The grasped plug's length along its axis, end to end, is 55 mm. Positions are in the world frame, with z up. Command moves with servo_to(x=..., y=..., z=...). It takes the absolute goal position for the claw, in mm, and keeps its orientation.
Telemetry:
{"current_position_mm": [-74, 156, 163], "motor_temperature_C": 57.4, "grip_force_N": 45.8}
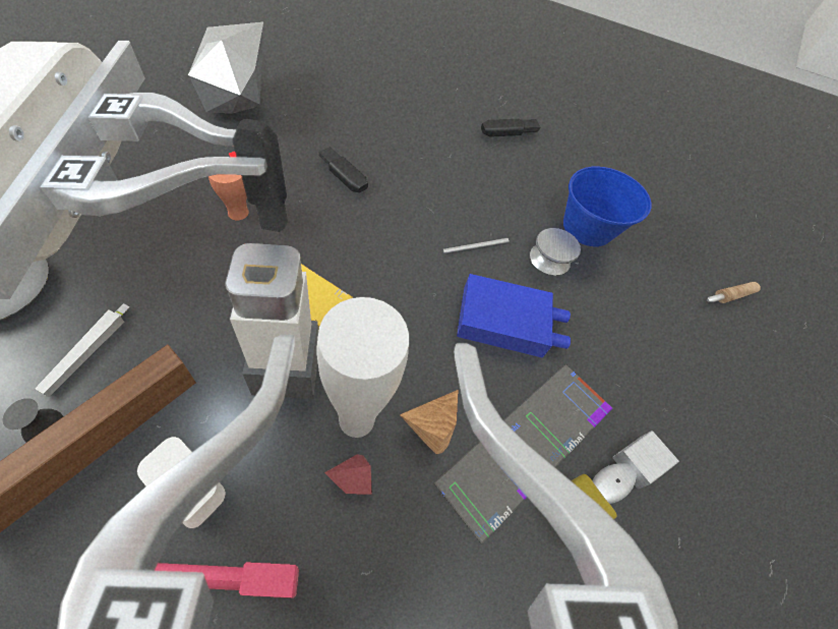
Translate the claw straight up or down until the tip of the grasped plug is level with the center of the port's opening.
servo_to(x=-74, y=156, z=162)
